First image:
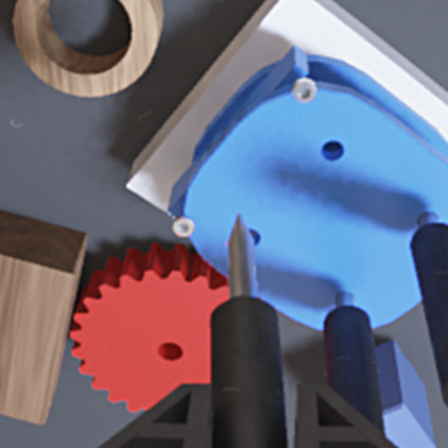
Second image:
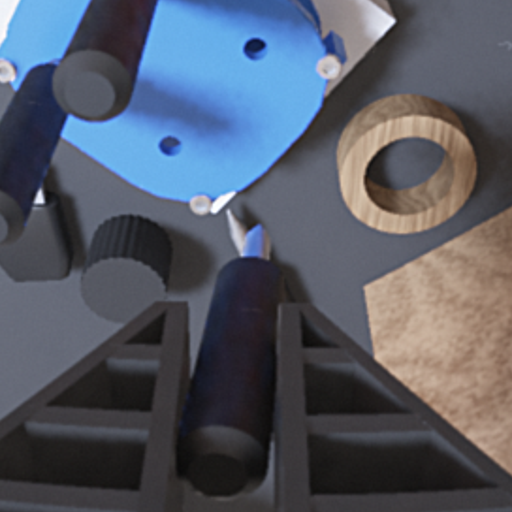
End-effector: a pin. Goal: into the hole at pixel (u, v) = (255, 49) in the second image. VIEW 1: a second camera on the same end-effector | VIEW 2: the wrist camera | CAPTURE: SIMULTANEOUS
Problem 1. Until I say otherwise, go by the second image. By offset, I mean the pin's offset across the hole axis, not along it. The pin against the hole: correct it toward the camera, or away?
toward the camera
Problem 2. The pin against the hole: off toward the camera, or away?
away
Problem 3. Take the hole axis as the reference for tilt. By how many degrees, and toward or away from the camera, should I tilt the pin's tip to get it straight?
11.6 degrees, toward the camera.
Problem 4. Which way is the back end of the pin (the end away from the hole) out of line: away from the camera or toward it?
Toward it
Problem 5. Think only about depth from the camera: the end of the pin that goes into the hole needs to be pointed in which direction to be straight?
Toward the camera
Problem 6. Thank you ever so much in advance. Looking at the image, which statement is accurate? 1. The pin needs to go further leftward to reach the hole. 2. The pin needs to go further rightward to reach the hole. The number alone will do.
1
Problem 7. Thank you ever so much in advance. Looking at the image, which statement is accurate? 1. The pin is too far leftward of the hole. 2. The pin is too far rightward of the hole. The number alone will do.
2
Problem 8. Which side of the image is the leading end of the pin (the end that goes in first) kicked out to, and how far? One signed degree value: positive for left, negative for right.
-3.7°
